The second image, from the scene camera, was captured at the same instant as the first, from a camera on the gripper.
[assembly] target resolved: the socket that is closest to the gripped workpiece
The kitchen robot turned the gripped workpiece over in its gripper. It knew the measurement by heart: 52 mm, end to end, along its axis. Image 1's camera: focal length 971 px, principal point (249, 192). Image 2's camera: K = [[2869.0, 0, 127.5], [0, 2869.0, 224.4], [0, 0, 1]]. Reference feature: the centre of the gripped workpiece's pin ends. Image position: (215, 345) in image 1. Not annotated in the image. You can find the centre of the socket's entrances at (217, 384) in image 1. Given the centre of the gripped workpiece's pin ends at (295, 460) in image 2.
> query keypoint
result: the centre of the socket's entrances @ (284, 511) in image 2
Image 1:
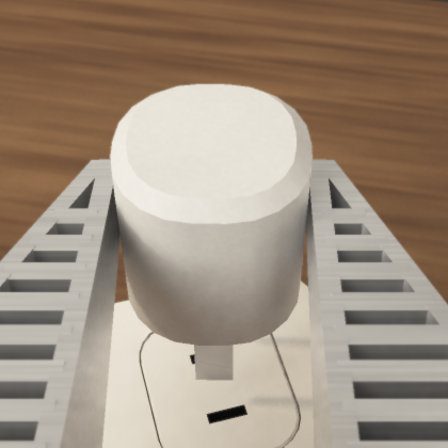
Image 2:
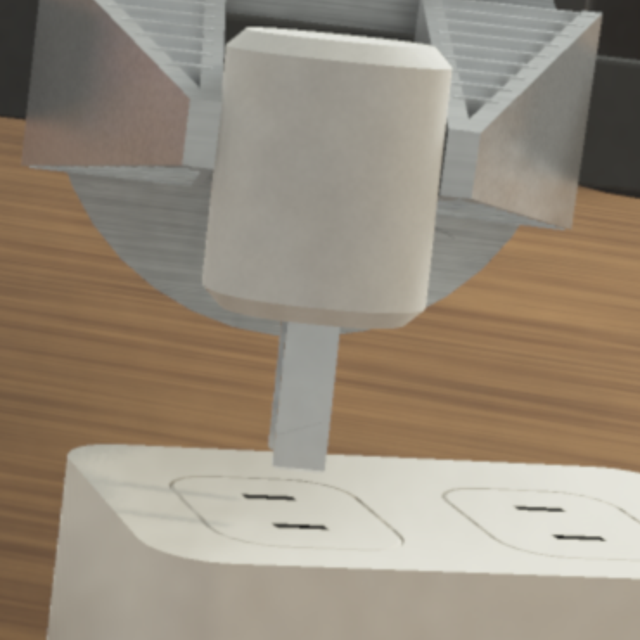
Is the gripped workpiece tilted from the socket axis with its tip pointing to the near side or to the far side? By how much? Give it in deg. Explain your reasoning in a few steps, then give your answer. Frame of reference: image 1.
If it were straight, the gripped workpiece would be seen about 35° from end-on
It's seen about 32° from end-on
Its back end leans 35 - 32 = 3° to the near side, so its tip points to the far side
Final answer: Far side, 3°
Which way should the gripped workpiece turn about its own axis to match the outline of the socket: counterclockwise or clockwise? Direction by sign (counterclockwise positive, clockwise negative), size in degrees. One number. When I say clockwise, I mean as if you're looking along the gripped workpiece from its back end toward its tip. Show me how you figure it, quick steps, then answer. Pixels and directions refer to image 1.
Across its tip, its midline runs from (197, 345) to (233, 345)
Matched to the socket, that would run from (197, 349) to (232, 341)
So it's rolled about 16° clockwise
Final answer: 16
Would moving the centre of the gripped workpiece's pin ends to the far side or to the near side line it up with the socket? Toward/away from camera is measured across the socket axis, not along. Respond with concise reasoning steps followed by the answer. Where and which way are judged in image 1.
Image 1: tip at (215, 345), socket at (217, 384)
Image 2: tip at (295, 460), socket at (284, 511)
Let g be the gap along the axis, d the offset away from image 1's camera, and s the offset to the right in image 1
s ≈ -0.1 mm
In image 1 it looks 6.7 mm out along the axis: 0.55 g + 0.84 d = 6.7
In image 2 it looks 6.4 mm out along the axis: 0.97 g - 0.25 d - 0.03 s = 6.4
Solving: g = 7.4 mm, d = 3.1 mm
Final answer: Near side
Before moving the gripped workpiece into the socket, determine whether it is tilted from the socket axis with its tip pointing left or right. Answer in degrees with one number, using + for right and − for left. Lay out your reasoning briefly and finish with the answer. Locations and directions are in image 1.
Tip at (215, 345)
50 mm back along its center line: (211, 149)
If it were straight, that would be at (206, 133)
The difference has a component of 4.9 px right
At about 7.3 px/mm, that's 4.9 / 7.3 = 0.7 mm
Its back end leans asin(0.7 / 50) = 1° that way, so its tip points left
Final answer: -1
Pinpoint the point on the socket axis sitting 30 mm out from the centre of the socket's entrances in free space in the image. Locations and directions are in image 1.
(213, 277)
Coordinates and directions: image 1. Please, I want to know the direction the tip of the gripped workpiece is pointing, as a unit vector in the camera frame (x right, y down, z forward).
[-0.02, 0.65, 0.76]
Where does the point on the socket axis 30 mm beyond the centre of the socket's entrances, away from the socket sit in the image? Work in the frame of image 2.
(314, 276)
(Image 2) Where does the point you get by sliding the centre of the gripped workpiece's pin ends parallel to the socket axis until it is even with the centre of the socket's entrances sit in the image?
(288, 518)
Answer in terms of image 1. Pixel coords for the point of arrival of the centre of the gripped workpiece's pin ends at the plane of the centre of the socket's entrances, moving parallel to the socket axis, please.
(216, 369)
